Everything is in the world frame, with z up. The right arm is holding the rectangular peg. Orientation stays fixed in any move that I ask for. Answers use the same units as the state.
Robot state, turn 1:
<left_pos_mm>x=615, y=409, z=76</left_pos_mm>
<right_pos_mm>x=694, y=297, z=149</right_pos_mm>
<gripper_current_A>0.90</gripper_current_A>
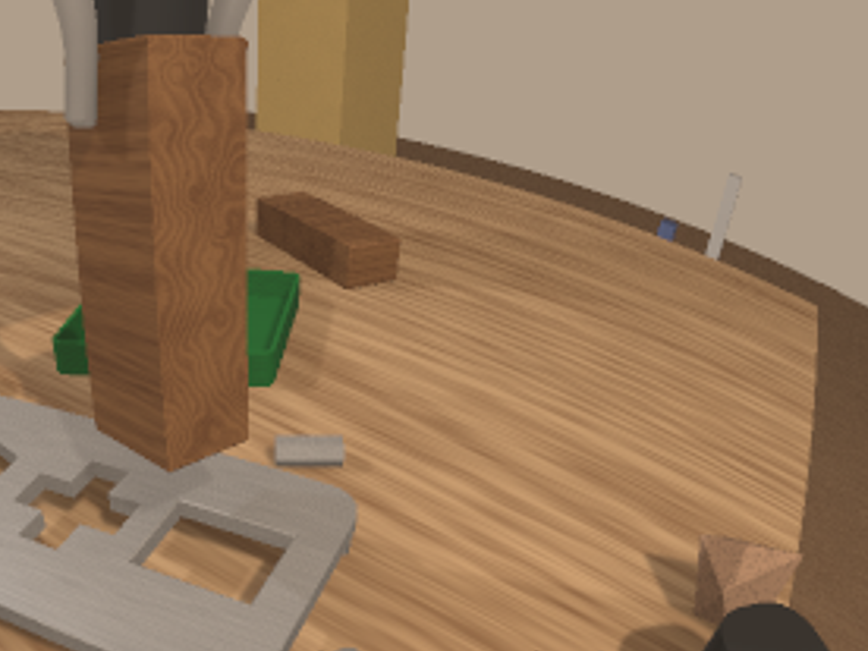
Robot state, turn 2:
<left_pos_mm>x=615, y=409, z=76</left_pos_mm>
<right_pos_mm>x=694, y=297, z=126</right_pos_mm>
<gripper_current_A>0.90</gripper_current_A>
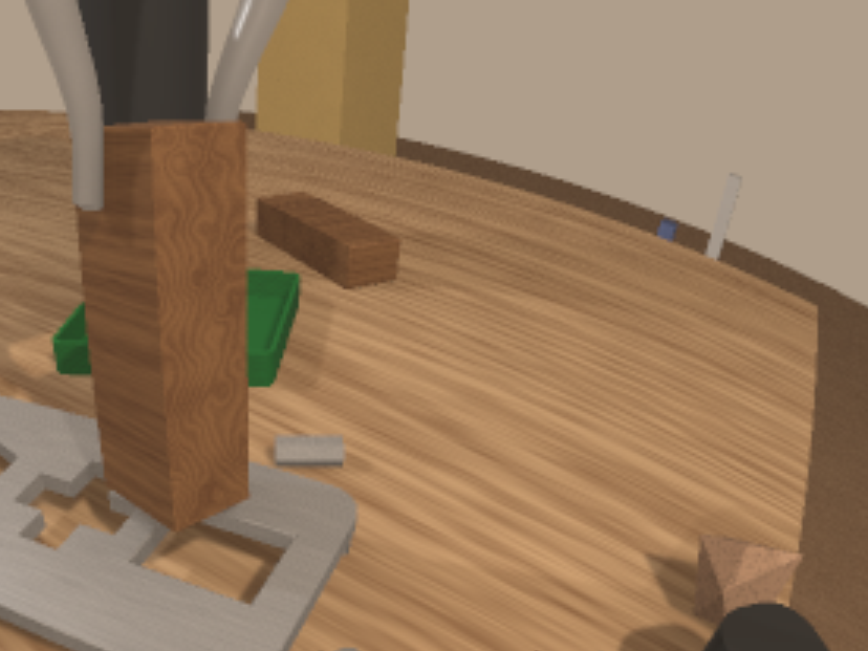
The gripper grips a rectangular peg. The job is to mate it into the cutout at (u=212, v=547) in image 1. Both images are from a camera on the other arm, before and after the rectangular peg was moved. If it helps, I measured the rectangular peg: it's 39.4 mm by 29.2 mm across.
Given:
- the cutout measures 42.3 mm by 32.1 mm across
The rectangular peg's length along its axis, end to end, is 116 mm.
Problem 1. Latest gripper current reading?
0.90 A
